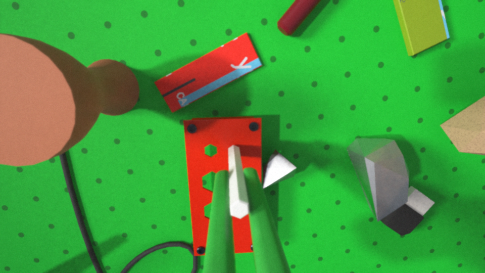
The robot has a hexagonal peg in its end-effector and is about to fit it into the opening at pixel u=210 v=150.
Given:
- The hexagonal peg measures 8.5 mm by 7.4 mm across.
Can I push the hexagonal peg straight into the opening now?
No. Turn the hexagonal peg 4° clockwise, as seen from its tail end. Shift the hexagonal peg 15.8 mm left and 1.3 mm farther from the camera. Then slide it straight in.
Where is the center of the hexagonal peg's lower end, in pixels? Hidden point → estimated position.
(233, 150)
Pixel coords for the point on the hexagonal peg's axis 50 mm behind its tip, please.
(237, 182)
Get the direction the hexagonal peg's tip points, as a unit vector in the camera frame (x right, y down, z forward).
[-0.06, -0.26, 0.96]
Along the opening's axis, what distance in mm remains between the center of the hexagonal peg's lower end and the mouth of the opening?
1.4 mm
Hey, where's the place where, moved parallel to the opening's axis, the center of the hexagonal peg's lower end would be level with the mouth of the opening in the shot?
(233, 149)
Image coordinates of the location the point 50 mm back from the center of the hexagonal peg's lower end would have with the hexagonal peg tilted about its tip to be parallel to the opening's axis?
(236, 181)
